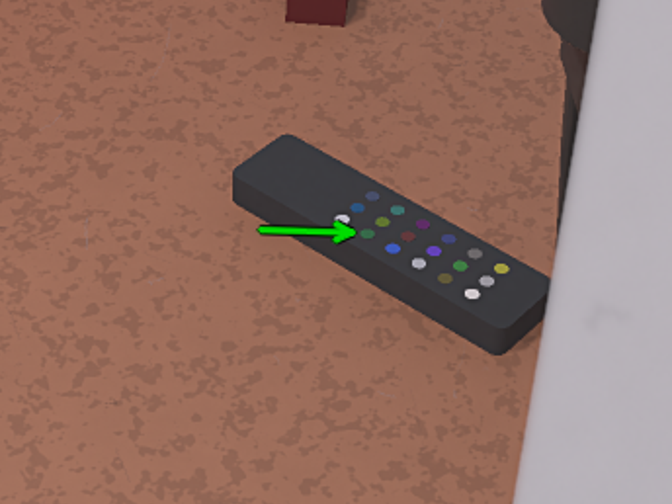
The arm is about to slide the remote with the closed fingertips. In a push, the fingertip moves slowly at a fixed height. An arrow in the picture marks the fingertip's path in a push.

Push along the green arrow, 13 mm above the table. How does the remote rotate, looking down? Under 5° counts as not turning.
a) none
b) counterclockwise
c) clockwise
c
